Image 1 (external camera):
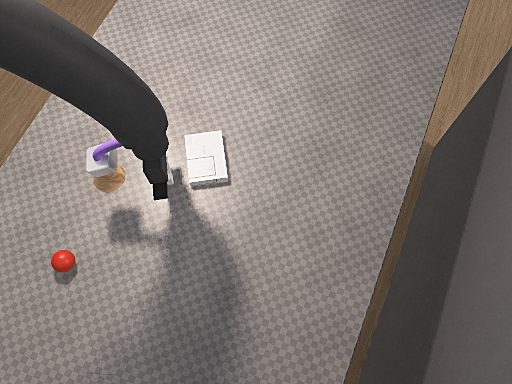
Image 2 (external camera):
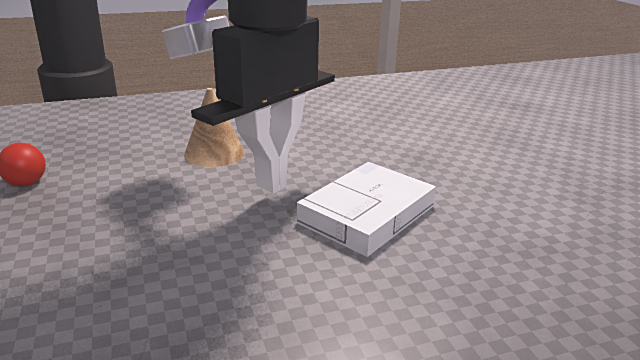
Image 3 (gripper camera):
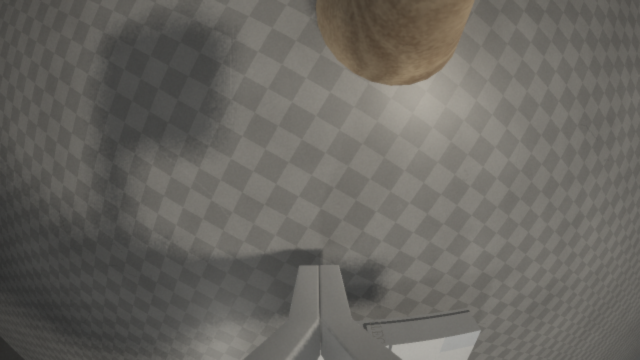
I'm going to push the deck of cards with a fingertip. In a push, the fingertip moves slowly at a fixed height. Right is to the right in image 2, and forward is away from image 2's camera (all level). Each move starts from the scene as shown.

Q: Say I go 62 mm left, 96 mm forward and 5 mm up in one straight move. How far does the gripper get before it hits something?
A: About 77 mm

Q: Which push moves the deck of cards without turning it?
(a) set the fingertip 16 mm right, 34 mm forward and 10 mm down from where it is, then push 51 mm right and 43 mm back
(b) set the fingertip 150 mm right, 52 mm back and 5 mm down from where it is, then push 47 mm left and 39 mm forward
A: (a)

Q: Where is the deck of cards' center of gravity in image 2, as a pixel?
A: (367, 204)

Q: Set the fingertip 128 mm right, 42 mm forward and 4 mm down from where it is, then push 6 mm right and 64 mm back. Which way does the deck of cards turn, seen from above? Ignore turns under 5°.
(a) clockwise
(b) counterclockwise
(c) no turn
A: a

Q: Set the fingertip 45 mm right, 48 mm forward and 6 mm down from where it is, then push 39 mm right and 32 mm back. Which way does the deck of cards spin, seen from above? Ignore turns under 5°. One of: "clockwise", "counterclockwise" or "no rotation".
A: clockwise

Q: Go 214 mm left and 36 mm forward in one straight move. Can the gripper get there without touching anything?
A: No.

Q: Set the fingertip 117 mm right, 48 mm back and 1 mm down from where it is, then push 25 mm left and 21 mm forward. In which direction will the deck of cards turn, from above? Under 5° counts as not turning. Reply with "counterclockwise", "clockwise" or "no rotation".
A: no rotation

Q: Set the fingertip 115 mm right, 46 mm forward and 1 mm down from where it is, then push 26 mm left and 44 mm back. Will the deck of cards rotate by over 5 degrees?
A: No.

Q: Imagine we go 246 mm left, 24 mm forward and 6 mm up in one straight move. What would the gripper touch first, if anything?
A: The ball

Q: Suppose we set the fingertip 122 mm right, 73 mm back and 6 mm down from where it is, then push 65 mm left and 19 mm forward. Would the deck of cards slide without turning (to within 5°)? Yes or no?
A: No

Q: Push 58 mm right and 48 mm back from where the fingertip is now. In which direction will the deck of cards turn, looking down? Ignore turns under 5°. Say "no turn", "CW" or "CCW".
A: CCW
